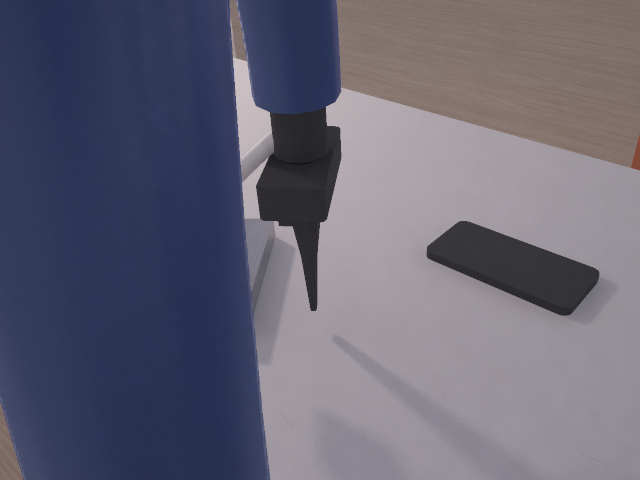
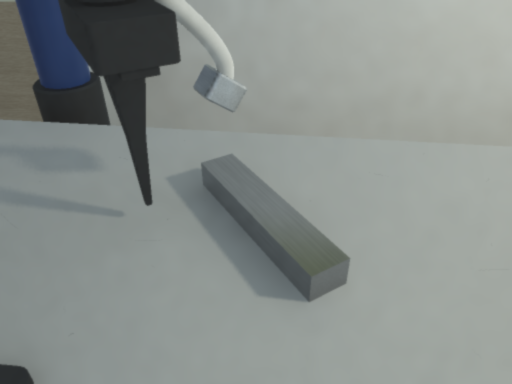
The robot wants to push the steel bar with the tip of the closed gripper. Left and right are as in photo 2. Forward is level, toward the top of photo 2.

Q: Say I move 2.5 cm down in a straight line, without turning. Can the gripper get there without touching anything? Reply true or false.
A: false
